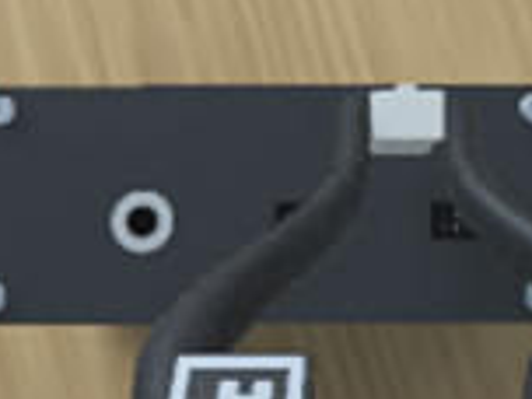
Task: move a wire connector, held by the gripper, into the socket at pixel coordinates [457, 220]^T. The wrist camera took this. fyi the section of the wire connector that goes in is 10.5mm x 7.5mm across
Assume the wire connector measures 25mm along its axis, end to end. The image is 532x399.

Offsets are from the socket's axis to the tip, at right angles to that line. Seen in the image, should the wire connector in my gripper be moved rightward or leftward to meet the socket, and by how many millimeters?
Rightward, 12.2 mm
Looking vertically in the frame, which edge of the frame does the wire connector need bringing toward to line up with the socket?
The bottom edge
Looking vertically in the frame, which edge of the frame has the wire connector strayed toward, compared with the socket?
The top edge
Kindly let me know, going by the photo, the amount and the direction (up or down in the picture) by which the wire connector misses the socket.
Up, 16.1 mm
